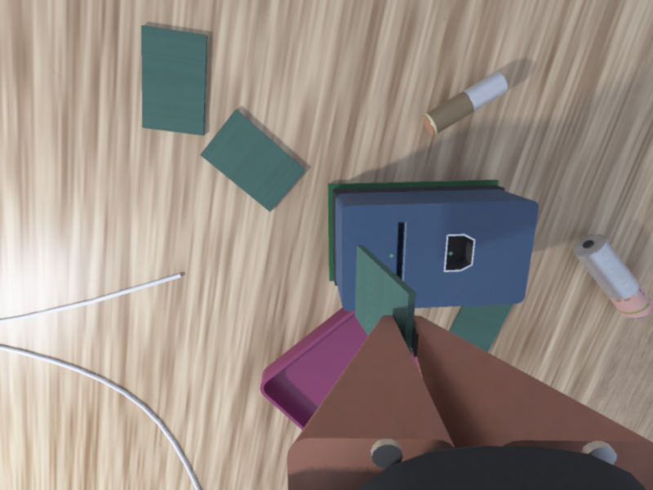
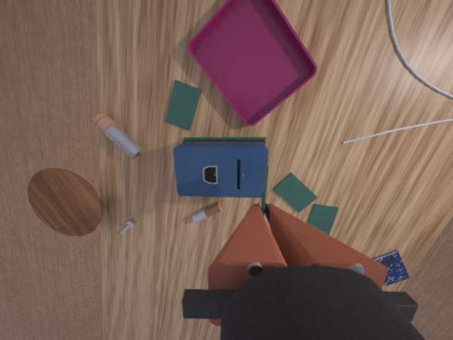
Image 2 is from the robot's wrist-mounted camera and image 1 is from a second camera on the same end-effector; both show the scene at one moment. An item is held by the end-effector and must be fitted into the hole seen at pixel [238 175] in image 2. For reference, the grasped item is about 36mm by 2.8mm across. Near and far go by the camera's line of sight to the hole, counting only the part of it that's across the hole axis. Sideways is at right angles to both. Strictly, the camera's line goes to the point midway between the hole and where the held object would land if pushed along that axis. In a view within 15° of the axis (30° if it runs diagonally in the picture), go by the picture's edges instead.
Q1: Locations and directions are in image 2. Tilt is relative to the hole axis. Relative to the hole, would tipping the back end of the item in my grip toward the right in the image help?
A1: Yes
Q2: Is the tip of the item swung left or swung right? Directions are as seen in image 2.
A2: It's swung right.
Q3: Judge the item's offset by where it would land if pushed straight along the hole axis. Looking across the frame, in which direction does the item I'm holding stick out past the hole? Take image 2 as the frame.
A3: To the right.
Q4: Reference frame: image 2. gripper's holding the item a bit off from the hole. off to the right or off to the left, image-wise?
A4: to the right
